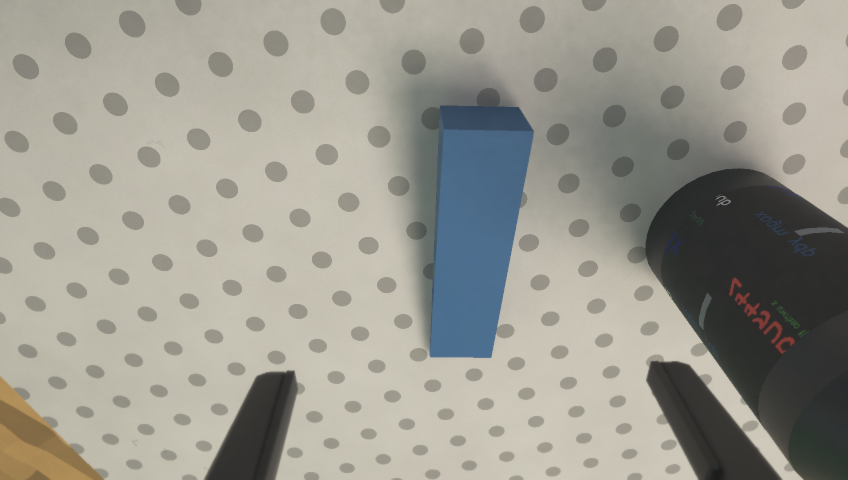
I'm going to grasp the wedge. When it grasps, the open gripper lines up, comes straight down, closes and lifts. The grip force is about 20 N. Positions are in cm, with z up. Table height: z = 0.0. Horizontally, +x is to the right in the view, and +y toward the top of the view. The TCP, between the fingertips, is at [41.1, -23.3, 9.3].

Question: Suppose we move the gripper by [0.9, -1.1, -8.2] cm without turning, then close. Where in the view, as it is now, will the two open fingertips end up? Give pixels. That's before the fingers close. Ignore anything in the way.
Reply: [372, 230] and [577, 225]

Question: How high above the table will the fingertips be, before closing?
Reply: 1.1 cm

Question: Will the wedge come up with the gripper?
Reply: Yes

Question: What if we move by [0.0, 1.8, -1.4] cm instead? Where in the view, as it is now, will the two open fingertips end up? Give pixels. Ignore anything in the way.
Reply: [299, 267] and [639, 258]

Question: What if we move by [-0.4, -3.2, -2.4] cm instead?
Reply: [313, 401] and [575, 394]

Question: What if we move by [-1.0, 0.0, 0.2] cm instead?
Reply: [246, 386] and [602, 376]
